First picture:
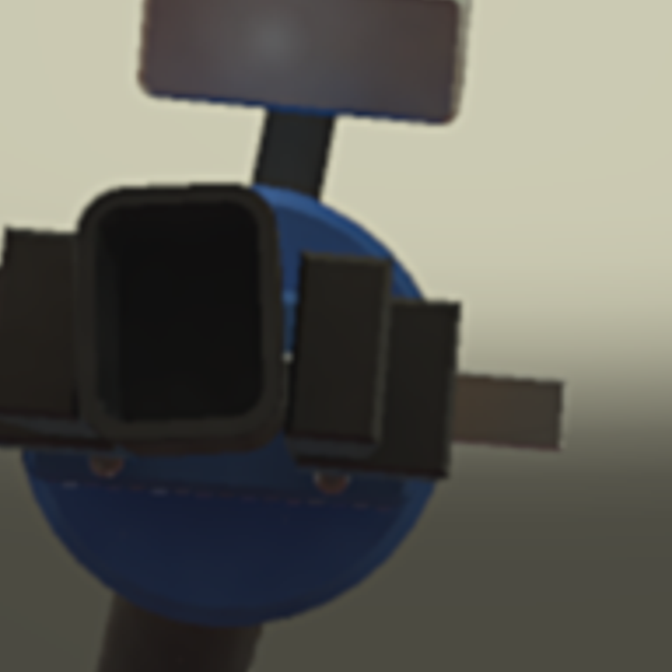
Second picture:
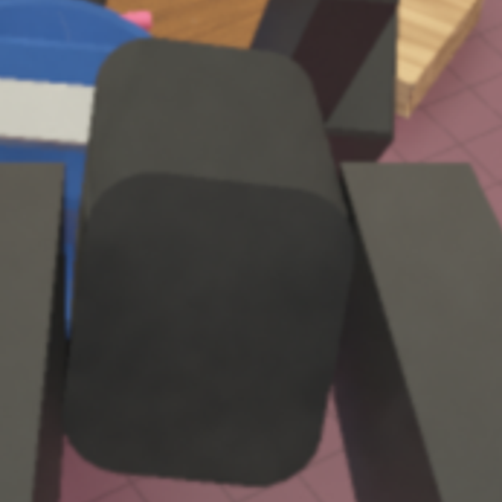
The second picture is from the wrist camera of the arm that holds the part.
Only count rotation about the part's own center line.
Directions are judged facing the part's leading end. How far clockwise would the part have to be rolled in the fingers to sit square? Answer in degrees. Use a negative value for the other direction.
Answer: 7
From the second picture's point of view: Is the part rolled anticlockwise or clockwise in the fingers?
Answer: clockwise
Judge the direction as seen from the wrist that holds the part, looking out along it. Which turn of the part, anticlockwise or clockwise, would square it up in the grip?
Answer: anticlockwise
